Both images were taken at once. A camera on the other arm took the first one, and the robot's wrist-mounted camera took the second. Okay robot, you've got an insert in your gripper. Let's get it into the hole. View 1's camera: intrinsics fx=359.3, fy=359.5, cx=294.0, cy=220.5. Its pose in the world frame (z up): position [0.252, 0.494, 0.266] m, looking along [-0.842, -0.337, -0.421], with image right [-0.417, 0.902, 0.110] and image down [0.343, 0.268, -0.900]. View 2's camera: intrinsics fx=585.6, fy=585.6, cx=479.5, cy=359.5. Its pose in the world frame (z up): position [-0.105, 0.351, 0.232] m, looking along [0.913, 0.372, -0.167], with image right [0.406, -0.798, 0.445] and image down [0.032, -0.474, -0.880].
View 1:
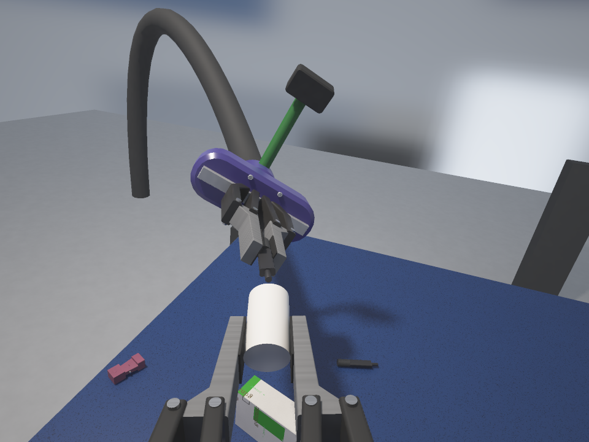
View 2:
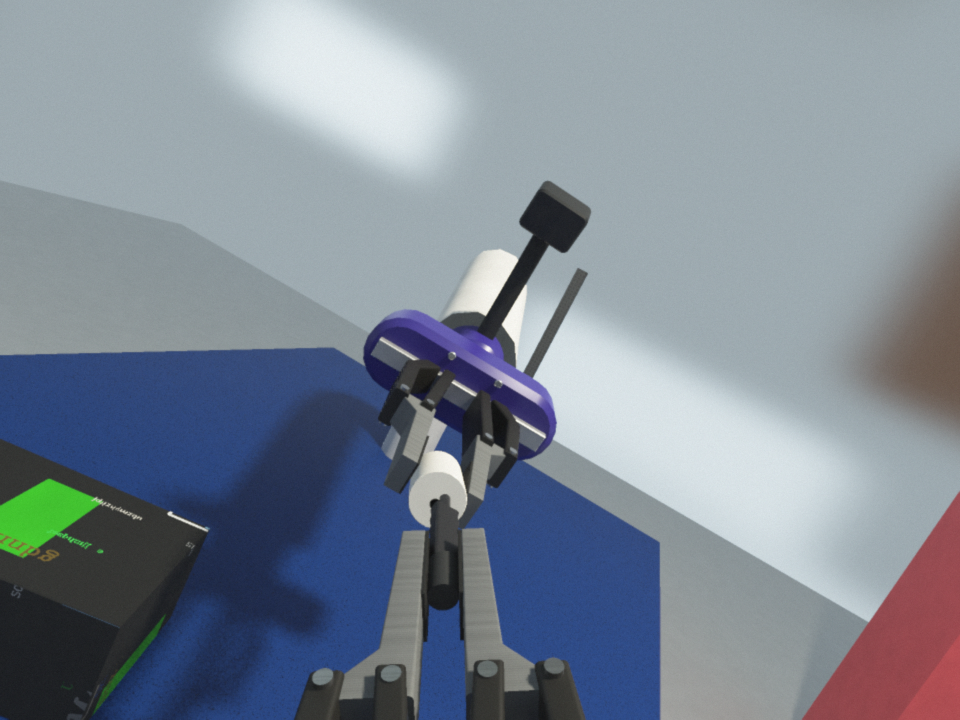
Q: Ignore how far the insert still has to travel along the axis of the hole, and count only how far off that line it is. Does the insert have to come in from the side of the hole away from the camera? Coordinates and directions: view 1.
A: No

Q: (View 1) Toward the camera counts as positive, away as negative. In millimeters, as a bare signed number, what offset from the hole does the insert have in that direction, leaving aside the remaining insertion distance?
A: 6

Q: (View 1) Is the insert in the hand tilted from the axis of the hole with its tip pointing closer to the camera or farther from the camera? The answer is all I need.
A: Closer

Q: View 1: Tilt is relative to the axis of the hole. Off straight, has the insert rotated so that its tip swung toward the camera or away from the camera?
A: Toward the camera

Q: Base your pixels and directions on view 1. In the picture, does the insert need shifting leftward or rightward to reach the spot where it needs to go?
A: It needs shifting rightward.

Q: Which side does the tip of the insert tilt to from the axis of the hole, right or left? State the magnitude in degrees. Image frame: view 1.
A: Right, 5°

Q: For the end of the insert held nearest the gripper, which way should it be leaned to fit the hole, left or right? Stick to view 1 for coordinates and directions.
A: right

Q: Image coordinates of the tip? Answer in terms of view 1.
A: (268, 279)

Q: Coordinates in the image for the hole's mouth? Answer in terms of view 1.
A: (269, 299)

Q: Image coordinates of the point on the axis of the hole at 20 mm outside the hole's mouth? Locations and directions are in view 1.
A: (269, 275)

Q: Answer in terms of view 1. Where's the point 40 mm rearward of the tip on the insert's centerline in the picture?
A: (264, 250)

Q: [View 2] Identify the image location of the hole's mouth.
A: (435, 504)

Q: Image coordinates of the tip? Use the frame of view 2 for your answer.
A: (444, 498)

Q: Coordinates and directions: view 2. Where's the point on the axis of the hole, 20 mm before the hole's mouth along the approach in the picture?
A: (435, 520)

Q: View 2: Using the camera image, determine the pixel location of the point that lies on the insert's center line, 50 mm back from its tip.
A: (443, 589)

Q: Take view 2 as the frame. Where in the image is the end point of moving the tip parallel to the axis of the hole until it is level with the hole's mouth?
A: (444, 491)

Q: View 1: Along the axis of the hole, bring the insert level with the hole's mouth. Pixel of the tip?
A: (268, 292)

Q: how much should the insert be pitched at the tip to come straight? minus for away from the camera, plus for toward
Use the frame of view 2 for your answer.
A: -15°
